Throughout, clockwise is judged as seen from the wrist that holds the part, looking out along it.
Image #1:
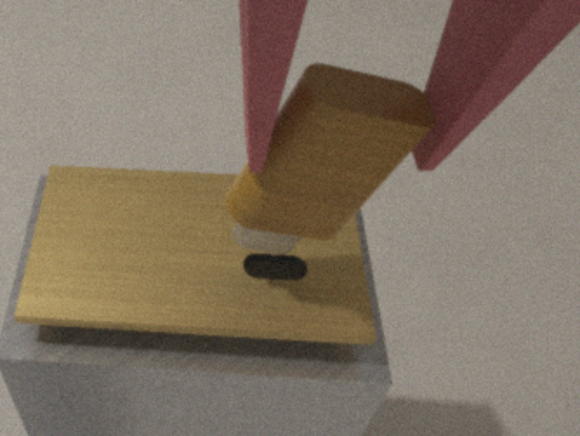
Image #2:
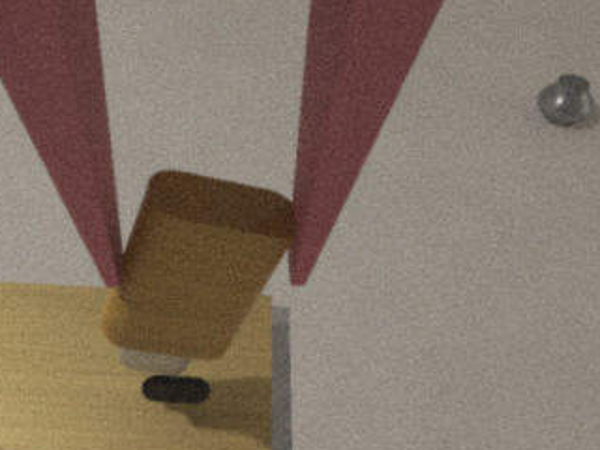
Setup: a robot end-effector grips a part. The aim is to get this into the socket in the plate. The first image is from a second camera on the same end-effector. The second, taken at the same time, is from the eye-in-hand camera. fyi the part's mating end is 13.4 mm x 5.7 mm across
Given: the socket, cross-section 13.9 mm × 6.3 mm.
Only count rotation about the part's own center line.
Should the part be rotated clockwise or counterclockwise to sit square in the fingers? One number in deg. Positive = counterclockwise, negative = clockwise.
-2
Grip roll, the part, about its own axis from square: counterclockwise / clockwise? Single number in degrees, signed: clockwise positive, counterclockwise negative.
-2
